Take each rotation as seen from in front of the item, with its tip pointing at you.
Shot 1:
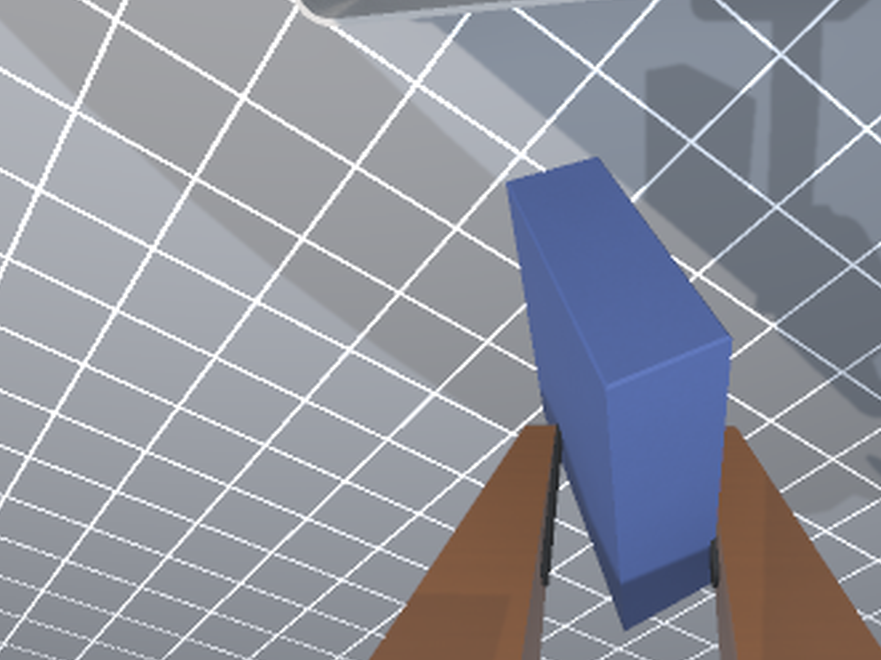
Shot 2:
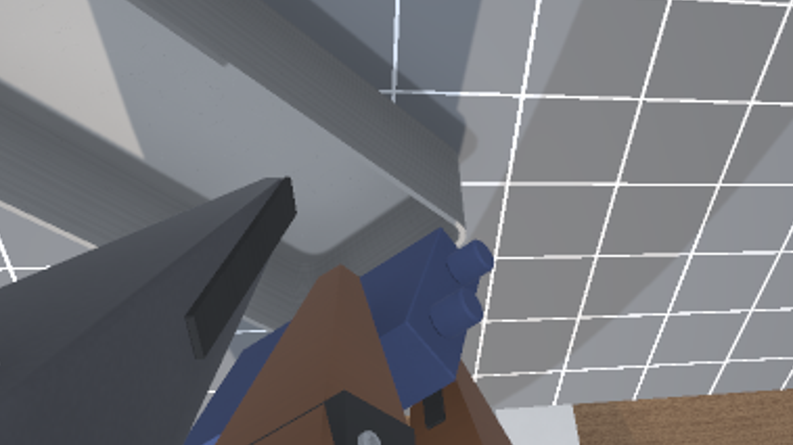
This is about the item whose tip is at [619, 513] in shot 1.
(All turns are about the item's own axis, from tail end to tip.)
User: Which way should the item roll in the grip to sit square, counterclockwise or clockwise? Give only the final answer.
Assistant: counterclockwise

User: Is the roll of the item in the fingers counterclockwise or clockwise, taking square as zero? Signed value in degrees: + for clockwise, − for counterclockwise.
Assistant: 25
